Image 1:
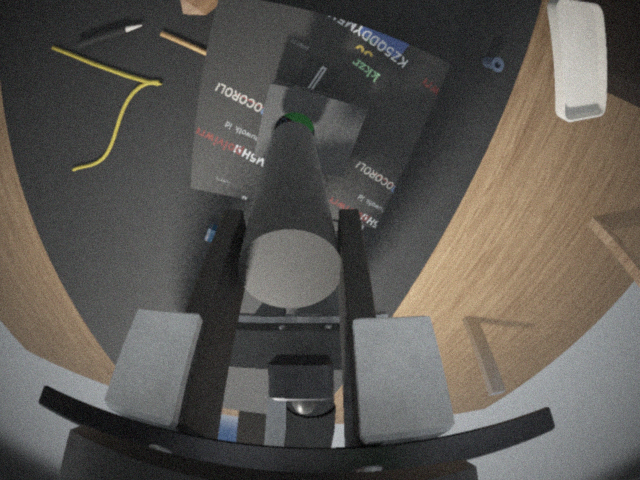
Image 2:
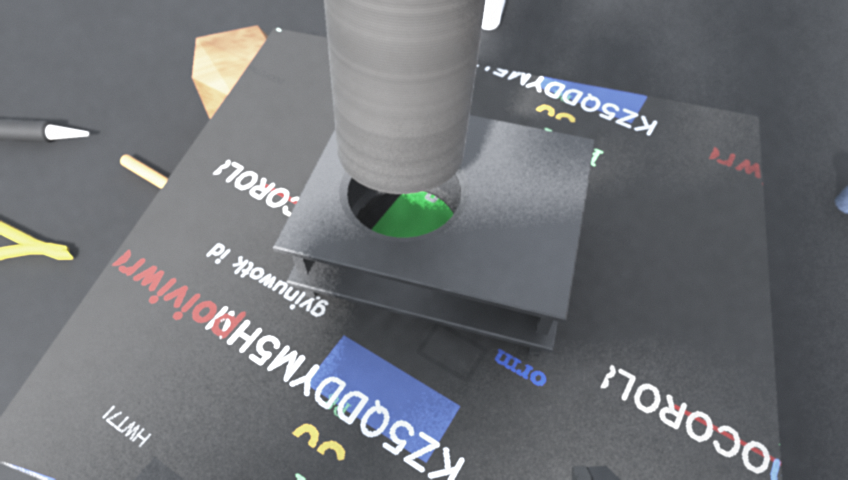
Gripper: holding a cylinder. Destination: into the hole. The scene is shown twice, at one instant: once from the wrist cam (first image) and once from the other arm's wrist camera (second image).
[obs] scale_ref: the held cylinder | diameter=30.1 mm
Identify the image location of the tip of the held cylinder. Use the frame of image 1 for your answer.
(292, 142)
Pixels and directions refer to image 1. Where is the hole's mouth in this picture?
(293, 132)
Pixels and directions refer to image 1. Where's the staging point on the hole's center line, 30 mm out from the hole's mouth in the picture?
(291, 146)
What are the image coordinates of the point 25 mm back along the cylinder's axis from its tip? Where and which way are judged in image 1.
(291, 153)
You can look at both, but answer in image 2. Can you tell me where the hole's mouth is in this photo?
(404, 188)
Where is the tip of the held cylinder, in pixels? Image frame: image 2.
(400, 147)
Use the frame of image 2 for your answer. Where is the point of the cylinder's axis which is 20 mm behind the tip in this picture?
(402, 76)
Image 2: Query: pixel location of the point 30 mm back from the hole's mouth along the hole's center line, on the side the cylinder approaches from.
(400, 101)
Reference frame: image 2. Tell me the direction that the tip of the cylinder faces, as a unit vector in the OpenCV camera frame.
[-0.05, 0.62, 0.78]
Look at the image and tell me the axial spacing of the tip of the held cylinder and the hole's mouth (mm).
17.6
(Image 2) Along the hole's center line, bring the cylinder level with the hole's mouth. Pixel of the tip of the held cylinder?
(403, 194)
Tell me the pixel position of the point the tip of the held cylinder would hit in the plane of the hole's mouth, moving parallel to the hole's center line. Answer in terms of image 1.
(293, 134)
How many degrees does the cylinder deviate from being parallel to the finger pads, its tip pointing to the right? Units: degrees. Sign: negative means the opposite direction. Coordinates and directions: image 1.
-4.7
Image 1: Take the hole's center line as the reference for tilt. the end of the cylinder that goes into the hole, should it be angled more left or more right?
right
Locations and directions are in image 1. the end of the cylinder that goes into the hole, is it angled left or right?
left
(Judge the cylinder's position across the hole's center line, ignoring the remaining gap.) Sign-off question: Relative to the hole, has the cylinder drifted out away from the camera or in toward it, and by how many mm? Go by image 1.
Out away from the camera, 2.1 mm
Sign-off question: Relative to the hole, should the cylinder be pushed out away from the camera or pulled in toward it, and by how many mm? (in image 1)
In toward the camera, 2.1 mm
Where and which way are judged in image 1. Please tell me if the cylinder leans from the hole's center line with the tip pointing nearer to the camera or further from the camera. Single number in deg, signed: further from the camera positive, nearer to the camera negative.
4.2
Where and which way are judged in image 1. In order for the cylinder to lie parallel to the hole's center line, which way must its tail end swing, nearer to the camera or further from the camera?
Further
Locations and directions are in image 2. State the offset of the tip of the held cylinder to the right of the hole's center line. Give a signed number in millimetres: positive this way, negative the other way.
-0.3
